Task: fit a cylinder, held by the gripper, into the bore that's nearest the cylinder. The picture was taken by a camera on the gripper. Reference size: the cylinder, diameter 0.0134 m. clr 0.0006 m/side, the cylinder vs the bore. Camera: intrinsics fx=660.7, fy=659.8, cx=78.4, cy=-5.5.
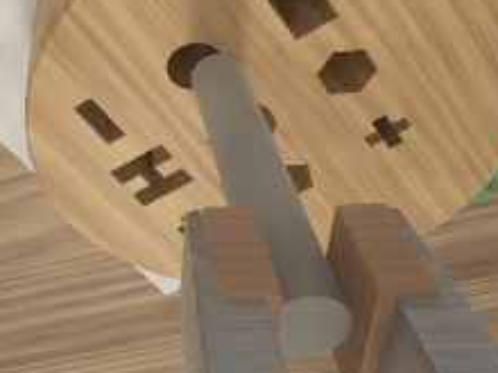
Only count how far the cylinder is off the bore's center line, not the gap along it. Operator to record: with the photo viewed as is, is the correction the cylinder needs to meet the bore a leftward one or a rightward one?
Leftward

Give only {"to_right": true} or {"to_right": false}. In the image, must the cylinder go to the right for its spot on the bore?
{"to_right": false}

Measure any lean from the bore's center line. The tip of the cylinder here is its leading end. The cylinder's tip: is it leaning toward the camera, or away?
away

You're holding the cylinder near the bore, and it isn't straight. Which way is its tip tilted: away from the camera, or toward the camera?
away

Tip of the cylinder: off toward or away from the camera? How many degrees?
Away, 5°

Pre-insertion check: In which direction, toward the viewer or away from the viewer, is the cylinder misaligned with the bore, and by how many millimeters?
Away from the viewer, 4.4 mm

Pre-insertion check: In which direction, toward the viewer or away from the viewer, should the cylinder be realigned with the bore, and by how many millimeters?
Toward the viewer, 4.4 mm
